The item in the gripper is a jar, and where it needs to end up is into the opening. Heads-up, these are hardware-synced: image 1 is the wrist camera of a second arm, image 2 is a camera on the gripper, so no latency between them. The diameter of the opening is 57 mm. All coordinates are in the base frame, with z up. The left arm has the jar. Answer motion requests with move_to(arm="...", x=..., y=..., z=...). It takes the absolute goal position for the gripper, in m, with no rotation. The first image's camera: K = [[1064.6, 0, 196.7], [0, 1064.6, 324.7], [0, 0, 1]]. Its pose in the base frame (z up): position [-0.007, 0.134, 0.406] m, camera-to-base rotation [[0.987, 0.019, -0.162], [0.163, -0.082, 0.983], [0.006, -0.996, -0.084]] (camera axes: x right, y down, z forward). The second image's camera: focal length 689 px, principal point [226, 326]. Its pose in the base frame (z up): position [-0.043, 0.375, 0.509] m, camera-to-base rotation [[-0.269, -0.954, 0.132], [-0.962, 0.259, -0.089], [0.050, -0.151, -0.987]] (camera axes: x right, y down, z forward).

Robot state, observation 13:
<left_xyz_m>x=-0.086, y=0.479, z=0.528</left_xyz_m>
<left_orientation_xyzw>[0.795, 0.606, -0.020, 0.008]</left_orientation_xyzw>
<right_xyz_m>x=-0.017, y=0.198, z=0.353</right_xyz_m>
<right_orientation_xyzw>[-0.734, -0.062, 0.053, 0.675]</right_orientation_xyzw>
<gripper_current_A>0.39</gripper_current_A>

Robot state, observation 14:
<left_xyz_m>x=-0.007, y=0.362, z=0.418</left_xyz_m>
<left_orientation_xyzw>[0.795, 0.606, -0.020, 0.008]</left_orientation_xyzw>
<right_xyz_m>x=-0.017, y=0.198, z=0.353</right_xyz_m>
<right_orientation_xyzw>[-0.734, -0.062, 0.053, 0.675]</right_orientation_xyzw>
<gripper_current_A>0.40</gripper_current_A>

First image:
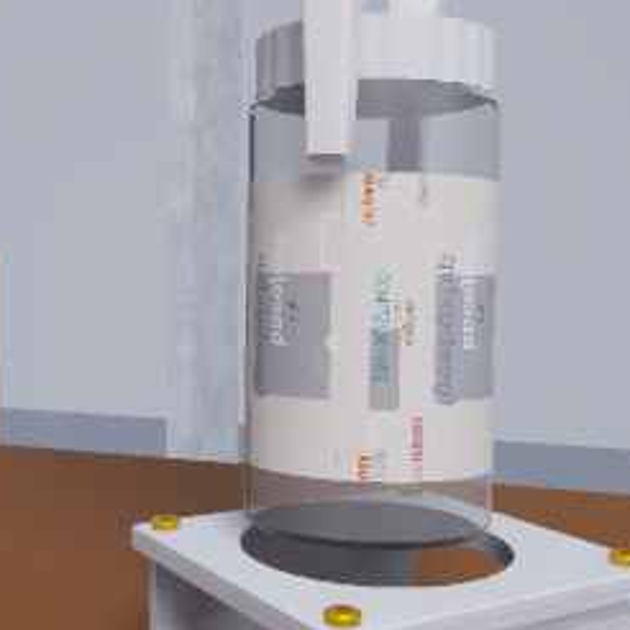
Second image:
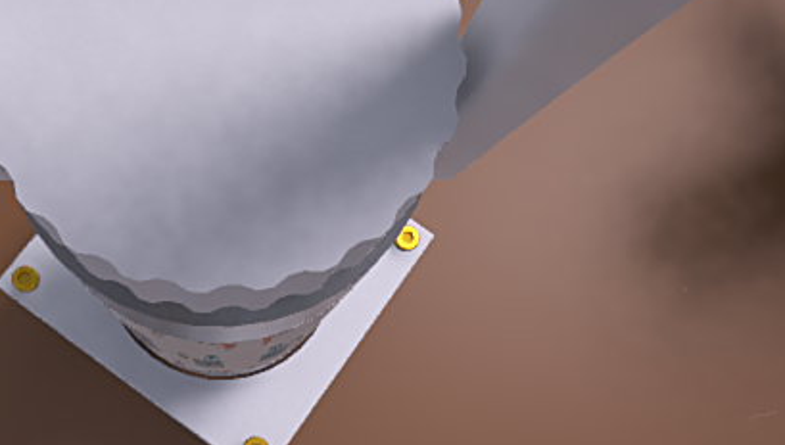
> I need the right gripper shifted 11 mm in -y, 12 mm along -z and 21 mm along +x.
move_to(arm="right", x=0.004, y=0.187, z=0.341)
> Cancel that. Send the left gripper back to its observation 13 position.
move_to(arm="left", x=-0.086, y=0.479, z=0.528)
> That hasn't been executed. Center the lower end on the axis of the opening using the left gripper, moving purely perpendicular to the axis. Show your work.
Now at x=-0.007, y=0.362, z=0.418
Move by x=0.002, y=-0.001, z=0.000
x: -0.007 + 0.002 = -0.005
y: 0.362 - 0.001 = 0.361
z: 0.418 + 0.000 = 0.418
So: move_to(arm="left", x=-0.005, y=0.361, z=0.418)
